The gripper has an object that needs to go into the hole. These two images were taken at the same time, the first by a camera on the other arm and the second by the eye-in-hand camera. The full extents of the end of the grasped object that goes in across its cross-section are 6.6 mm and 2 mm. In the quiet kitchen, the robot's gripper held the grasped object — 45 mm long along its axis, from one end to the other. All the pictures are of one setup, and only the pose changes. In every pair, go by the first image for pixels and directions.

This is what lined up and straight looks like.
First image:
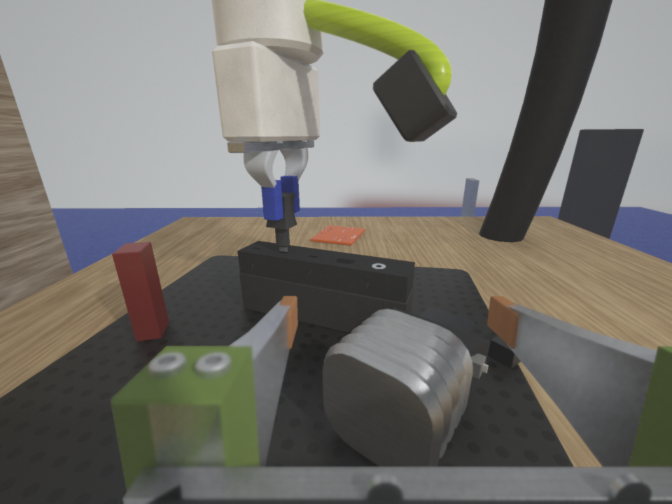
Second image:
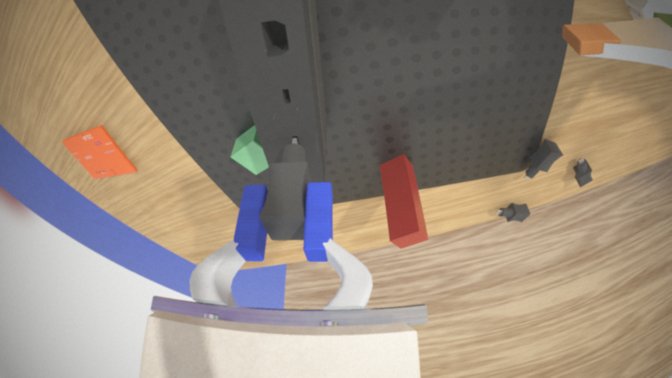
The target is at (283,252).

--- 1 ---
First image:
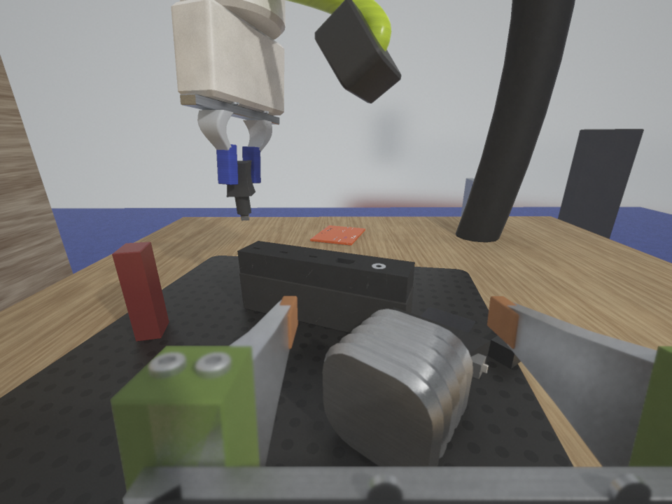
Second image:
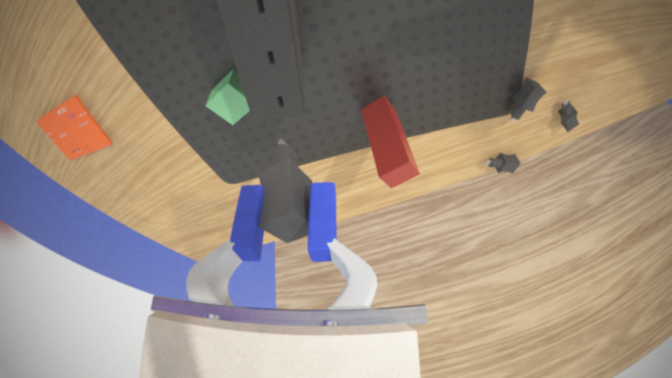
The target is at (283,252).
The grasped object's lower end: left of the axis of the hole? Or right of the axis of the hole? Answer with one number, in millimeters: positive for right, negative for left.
-27.4
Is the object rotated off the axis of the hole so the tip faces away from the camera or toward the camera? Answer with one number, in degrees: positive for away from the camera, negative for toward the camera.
+2.8
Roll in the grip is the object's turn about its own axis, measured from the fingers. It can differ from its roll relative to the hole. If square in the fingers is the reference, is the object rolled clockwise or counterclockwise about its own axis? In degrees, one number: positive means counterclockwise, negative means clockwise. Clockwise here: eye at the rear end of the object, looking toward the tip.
+23.3
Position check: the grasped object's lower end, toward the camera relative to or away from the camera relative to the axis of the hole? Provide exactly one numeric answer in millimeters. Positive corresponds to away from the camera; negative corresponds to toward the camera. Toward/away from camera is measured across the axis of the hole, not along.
+18.8
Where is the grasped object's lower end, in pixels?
(245,220)

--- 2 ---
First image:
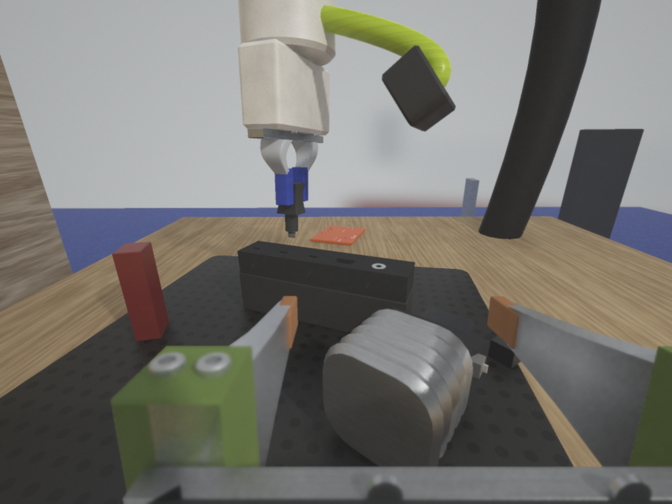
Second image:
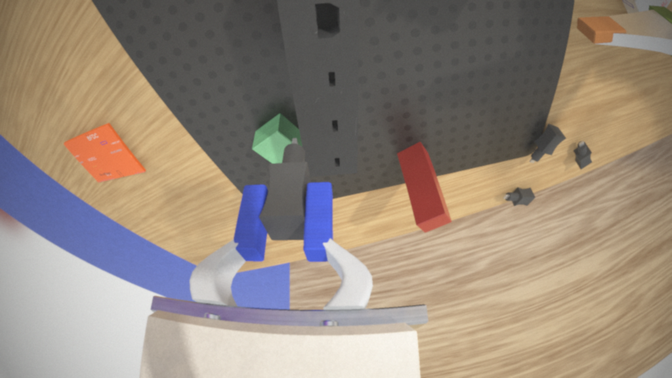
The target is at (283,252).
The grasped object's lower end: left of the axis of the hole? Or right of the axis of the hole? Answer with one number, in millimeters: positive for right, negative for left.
+7.6
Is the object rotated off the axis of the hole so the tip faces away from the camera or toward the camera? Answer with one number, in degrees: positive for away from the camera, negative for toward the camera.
-2.8
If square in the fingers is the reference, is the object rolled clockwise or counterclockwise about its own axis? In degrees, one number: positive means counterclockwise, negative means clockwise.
0.0
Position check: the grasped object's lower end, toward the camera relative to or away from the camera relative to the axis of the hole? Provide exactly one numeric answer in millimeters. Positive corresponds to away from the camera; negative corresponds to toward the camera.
+17.8
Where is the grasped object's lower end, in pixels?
(292,237)

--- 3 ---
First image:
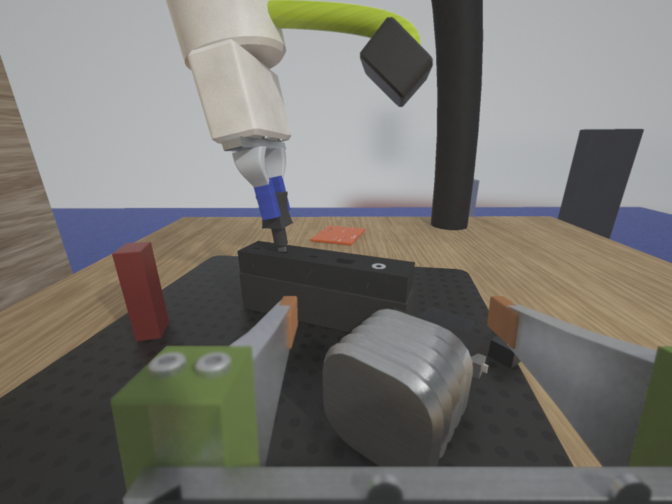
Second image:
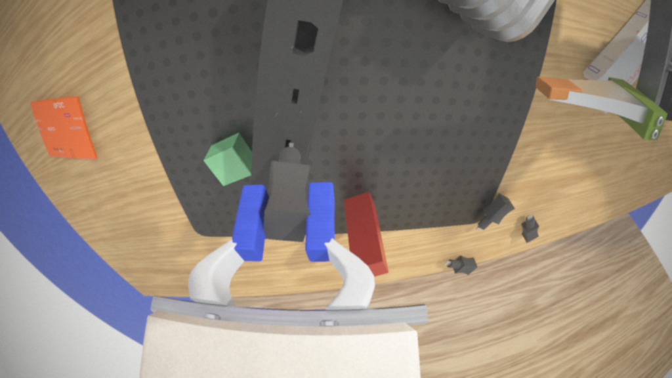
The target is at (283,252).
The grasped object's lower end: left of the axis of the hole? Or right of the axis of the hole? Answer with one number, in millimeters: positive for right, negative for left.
-0.8
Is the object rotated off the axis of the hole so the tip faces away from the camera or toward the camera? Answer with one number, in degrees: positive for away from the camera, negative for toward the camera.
-1.4
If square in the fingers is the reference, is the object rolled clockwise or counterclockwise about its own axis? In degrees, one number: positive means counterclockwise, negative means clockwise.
-16.4
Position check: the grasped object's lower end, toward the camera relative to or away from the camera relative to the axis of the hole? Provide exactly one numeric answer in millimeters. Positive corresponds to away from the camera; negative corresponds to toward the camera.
-1.3
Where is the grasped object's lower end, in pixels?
(282,251)
